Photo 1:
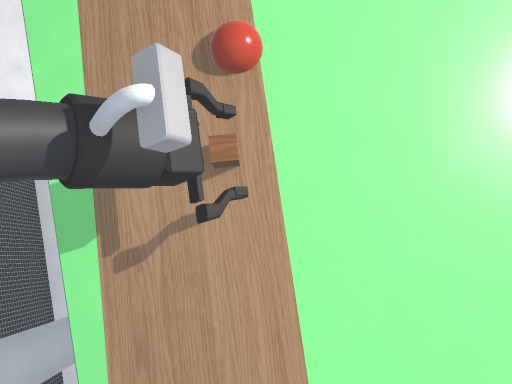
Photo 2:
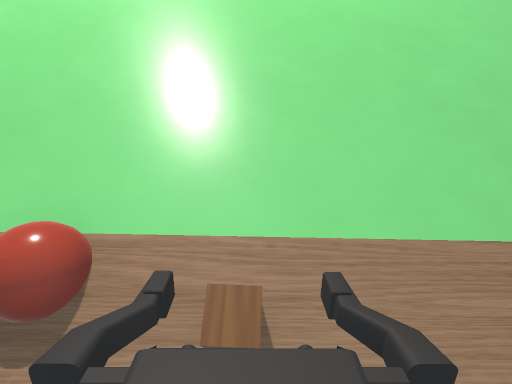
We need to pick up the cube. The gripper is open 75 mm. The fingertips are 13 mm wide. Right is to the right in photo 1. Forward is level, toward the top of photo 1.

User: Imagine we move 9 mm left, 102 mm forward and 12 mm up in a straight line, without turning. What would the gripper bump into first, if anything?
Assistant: Nothing
